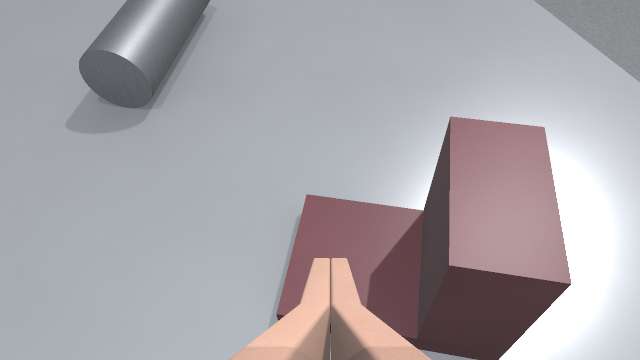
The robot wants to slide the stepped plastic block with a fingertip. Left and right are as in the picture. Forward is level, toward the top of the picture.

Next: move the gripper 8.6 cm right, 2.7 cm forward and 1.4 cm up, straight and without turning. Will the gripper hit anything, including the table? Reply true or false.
true

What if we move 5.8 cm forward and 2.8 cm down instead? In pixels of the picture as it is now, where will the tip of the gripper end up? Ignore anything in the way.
[328, 189]

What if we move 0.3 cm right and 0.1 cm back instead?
[340, 299]

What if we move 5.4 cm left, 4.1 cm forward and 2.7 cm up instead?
[139, 122]

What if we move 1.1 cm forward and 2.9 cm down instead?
[329, 302]
